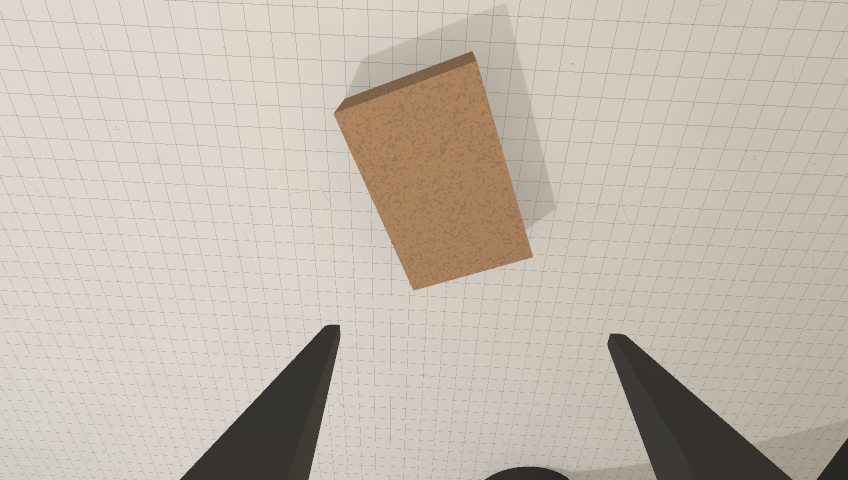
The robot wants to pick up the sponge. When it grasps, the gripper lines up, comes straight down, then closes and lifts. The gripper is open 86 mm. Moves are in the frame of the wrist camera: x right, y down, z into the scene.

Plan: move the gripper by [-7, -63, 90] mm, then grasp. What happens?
It's held firmly, and lifts cleanly.

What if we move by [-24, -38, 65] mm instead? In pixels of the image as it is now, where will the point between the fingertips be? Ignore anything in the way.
[407, 222]

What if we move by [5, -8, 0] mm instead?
[490, 310]

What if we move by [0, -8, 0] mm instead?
[473, 308]

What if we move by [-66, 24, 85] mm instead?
[324, 348]
